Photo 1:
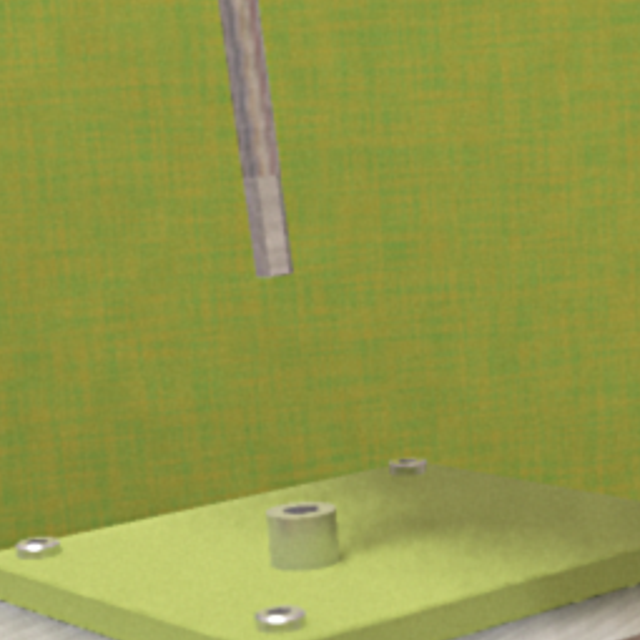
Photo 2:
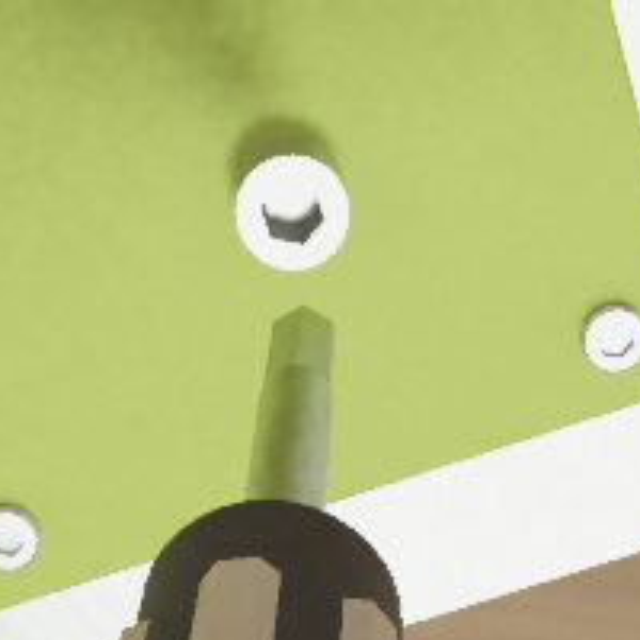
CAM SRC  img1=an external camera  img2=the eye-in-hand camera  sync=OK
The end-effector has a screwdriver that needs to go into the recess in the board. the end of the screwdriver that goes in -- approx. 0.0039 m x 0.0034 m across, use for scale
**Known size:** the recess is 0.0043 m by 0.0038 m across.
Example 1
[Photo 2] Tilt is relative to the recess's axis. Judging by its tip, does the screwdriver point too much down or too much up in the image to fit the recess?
up
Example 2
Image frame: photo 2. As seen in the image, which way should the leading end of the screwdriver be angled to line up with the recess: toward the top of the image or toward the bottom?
bottom
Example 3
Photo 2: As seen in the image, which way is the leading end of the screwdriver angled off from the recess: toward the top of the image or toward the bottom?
top
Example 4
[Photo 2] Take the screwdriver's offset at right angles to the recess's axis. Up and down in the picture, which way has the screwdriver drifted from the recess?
Down
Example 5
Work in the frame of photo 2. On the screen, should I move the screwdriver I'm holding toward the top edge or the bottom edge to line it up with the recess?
top
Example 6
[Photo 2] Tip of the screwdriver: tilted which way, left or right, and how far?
3° to the right
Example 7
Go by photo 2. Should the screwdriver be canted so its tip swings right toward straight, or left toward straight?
Left
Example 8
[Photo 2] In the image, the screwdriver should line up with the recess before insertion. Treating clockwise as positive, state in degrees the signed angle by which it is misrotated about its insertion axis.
+18°
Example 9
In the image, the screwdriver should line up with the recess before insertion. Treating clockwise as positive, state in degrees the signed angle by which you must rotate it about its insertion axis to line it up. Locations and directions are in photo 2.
-18°
